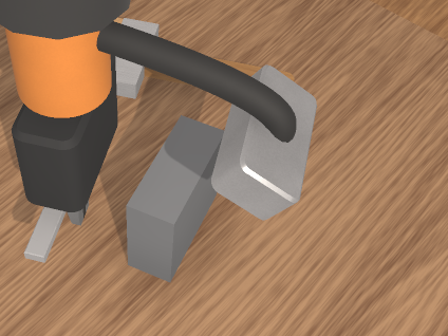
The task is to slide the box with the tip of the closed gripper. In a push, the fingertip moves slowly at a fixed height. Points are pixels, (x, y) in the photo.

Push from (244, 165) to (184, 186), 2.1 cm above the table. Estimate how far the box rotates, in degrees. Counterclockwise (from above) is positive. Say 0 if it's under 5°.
30
